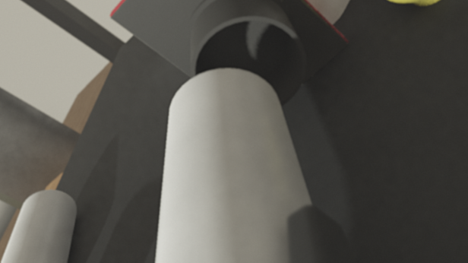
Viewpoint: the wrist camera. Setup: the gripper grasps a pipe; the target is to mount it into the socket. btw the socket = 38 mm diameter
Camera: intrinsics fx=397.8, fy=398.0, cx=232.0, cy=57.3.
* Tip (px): (225, 116)
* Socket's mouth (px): (249, 70)
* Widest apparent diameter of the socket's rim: 108 px
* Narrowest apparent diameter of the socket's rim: 92 px
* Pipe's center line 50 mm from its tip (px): (240, 254)
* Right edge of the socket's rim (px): (302, 60)
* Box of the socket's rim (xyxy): [195, 20, 302, 114]
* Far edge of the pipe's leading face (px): (233, 156)
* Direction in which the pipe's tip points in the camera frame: [-0.08, -0.49, 0.87]
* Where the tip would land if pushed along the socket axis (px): (222, 94)
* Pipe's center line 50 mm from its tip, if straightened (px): (242, 251)
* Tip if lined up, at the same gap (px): (254, 90)

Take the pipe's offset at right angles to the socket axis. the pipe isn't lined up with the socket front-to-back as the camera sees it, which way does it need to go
forward, toward the camera

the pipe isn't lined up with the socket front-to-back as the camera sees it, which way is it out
back, away from the camera

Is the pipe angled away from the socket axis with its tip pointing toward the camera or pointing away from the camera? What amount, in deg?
Toward, 1°
